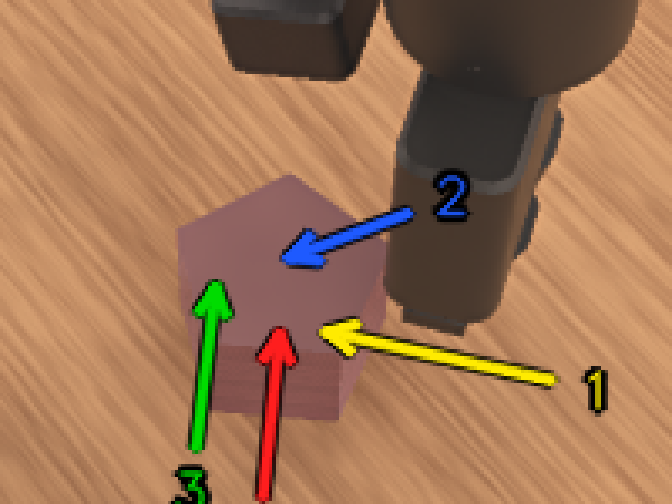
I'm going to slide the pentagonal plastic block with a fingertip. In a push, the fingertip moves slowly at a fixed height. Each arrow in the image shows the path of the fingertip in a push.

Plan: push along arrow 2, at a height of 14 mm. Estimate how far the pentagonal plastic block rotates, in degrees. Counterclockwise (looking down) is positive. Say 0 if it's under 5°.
25
